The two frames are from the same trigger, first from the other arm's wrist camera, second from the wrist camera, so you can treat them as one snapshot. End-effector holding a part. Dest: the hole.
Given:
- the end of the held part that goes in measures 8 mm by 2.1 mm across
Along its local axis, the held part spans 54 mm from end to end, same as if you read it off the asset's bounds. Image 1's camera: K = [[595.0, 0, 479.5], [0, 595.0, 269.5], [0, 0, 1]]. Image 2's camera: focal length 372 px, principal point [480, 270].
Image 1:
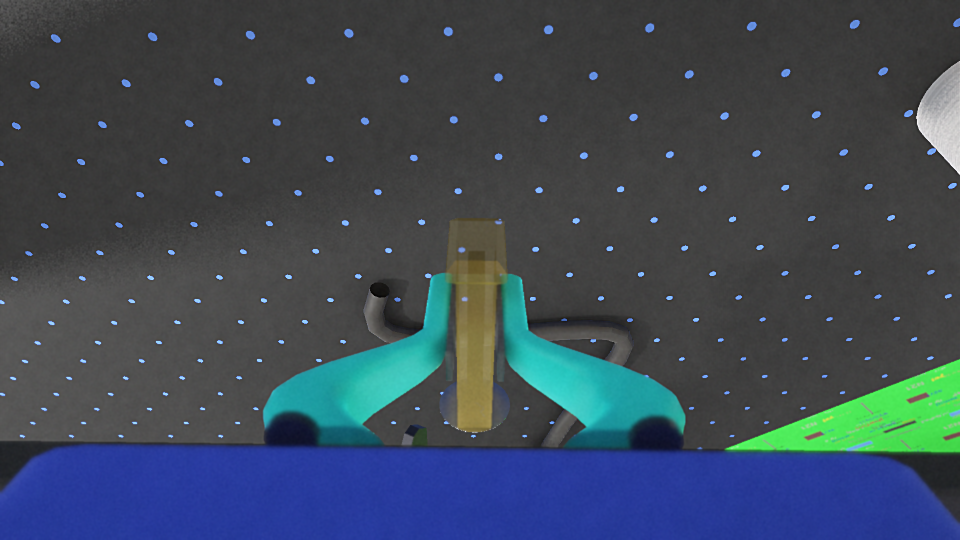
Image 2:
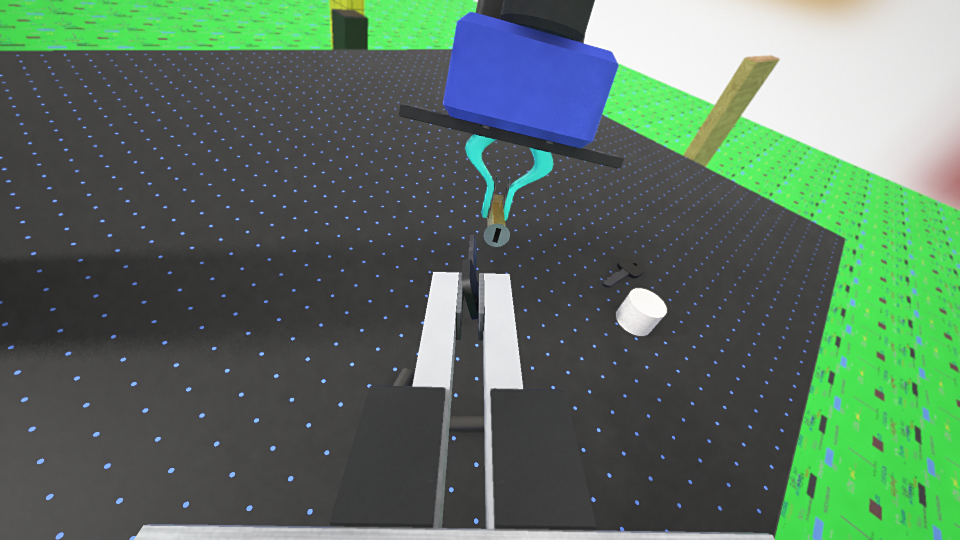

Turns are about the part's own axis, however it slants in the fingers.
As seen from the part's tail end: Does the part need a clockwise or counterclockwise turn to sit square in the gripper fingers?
Clockwise
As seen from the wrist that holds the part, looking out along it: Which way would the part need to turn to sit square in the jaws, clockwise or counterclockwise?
Clockwise
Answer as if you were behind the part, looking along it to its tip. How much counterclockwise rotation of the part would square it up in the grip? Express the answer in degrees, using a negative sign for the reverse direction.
-14
